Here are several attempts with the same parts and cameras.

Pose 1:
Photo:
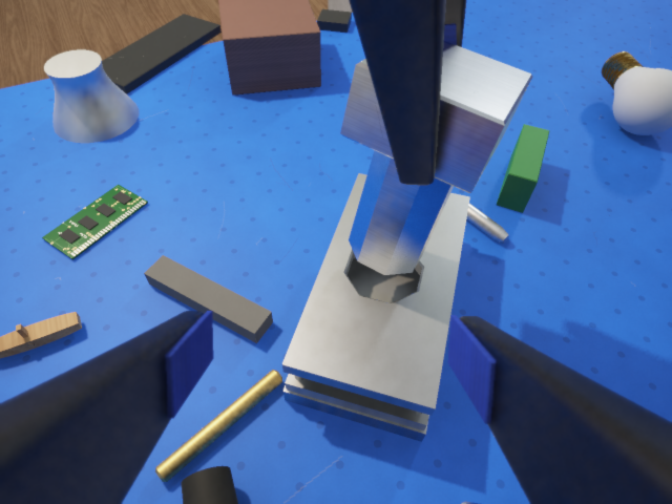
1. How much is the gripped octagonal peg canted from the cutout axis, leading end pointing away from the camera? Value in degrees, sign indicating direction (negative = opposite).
-8

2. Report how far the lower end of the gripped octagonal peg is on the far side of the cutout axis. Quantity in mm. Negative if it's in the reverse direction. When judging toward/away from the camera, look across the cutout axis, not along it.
4.0

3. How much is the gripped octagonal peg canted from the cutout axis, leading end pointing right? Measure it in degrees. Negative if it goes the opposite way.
-8

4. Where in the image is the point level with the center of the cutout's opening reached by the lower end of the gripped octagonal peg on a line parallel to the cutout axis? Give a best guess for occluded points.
(382, 263)

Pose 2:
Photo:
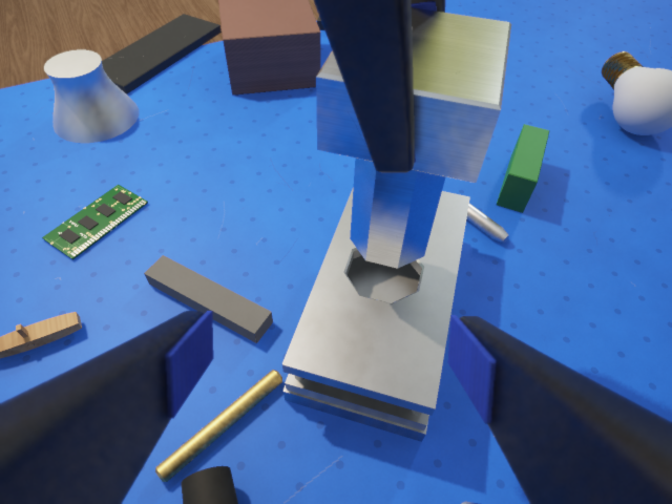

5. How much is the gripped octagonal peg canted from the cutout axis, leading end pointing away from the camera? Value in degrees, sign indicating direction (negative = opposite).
0

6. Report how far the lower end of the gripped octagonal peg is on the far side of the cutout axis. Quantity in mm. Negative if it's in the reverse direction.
0.0

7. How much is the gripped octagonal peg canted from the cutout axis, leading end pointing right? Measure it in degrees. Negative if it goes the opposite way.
0

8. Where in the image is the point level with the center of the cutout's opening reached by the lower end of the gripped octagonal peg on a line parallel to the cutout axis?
(384, 269)
